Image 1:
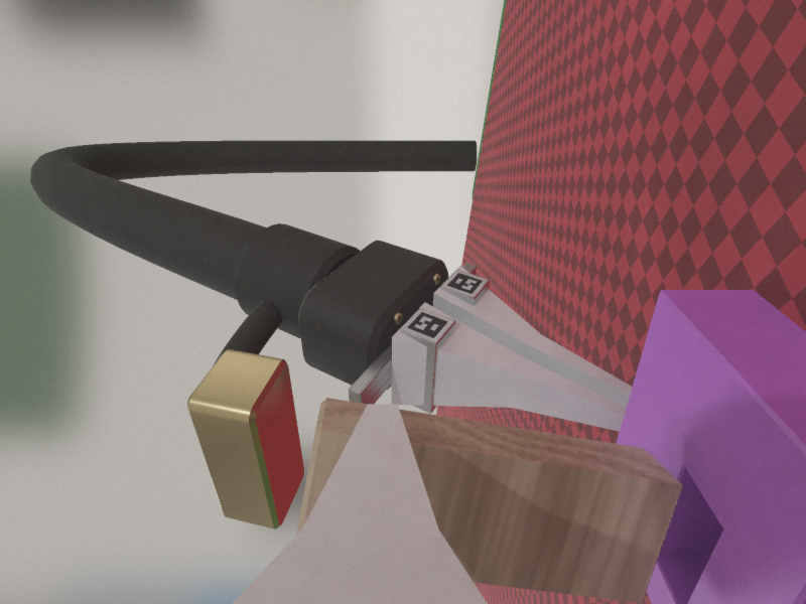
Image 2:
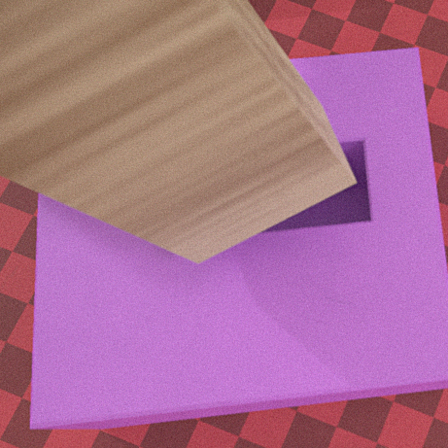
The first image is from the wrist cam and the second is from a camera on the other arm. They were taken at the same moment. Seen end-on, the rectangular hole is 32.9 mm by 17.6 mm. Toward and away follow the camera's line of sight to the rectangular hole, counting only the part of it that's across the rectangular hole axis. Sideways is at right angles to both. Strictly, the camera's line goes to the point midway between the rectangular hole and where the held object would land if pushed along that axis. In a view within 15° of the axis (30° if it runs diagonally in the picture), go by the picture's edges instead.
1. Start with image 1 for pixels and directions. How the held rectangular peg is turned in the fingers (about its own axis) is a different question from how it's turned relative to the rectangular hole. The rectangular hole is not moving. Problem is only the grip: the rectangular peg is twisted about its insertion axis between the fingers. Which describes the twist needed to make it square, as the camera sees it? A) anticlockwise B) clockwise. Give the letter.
B
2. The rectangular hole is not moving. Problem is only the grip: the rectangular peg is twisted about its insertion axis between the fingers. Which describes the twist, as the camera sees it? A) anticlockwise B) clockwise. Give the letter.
A
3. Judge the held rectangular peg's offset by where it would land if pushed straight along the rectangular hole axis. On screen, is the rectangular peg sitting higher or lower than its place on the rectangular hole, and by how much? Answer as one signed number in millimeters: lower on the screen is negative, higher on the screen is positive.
+4 mm
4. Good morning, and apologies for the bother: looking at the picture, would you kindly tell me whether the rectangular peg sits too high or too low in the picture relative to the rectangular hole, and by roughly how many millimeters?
Too high, by 4 mm
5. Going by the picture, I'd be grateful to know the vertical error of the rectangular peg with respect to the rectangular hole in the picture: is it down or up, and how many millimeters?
Up, 4 mm
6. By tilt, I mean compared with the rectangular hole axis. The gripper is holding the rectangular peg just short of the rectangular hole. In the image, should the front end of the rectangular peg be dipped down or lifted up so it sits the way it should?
up
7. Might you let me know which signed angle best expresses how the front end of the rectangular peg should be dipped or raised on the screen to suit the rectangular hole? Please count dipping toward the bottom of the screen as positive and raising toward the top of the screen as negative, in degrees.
-7°
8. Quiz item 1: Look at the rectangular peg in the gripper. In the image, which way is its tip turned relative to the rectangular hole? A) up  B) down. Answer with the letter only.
B
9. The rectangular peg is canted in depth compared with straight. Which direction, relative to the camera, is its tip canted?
Away from the camera
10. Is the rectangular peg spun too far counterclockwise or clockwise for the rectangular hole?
Counterclockwise
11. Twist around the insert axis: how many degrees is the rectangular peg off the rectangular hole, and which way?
17°, counterclockwise
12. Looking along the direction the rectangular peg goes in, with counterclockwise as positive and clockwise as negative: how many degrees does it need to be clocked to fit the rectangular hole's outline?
-17°
